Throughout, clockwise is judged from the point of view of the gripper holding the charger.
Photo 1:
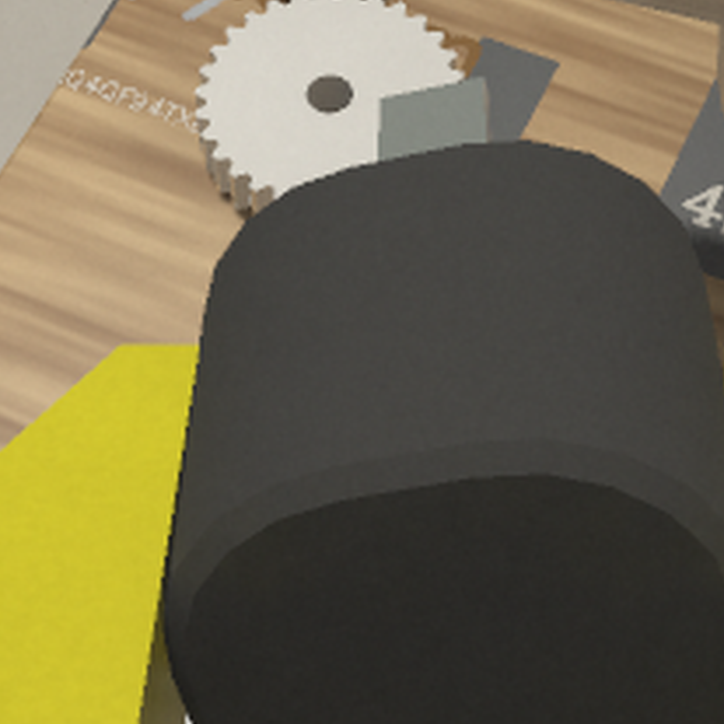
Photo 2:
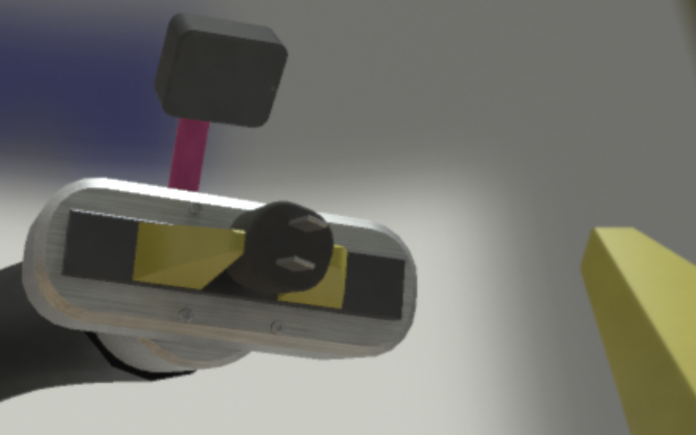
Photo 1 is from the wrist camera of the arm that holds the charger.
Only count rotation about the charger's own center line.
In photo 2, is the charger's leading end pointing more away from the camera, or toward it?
Toward
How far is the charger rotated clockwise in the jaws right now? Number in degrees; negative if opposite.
-13
